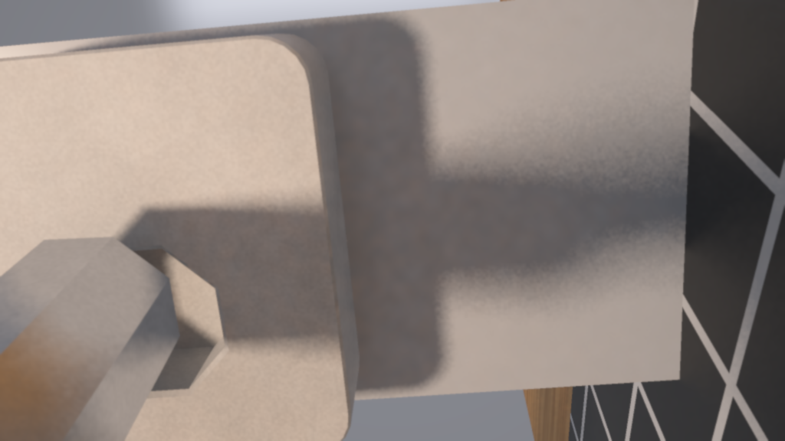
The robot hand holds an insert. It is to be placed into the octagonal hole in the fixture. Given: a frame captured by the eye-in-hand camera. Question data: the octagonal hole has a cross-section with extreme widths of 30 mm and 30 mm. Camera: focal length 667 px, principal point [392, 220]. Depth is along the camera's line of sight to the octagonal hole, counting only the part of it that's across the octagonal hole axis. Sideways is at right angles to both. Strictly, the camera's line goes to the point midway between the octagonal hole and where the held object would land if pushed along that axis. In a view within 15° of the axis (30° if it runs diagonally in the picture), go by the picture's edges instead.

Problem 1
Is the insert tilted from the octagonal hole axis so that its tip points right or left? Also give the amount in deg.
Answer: left, 5°

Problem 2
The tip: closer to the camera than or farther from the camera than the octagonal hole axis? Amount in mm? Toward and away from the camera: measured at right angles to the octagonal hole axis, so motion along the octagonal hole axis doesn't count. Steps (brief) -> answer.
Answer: Tip at [95, 310], octagonal hole at [142, 325]
Gap along the axis ≈ 12.7 mm
Pushed straight in, it lands at [125, 283]
Its miss has a component of 20.8 px closer to the camera
Scale that way ≈ 4.67 px/mm
Offset = 20.8 / 4.67 = 4.5 mm
Final answer: closer, 4.5 mm

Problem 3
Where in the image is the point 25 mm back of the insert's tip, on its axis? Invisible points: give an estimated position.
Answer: [23, 401]

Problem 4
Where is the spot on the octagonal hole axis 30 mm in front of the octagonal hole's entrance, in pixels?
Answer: [66, 411]

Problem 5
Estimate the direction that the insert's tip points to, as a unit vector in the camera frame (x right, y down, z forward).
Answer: [-0.01, -0.37, 0.93]

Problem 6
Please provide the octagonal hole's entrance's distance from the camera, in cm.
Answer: 14.0 cm

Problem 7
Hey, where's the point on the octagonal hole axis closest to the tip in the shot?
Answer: [115, 356]
